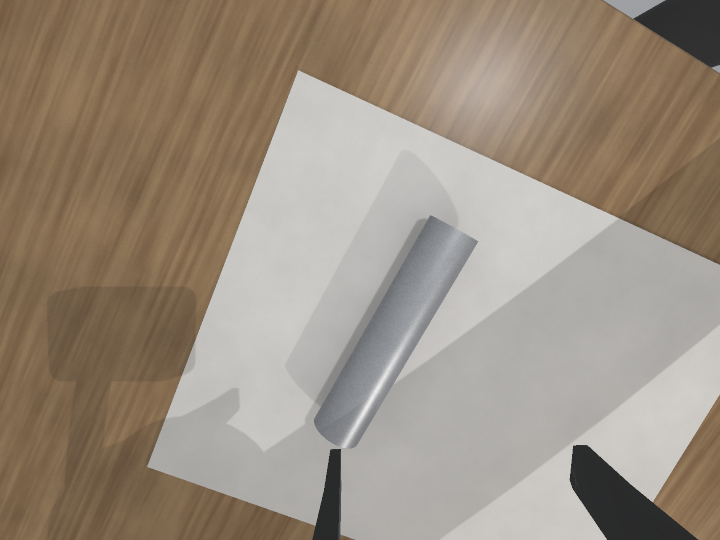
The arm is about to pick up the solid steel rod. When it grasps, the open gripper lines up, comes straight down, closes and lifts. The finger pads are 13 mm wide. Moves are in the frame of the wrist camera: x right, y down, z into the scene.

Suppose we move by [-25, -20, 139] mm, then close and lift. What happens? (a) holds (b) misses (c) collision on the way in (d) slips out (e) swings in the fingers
c
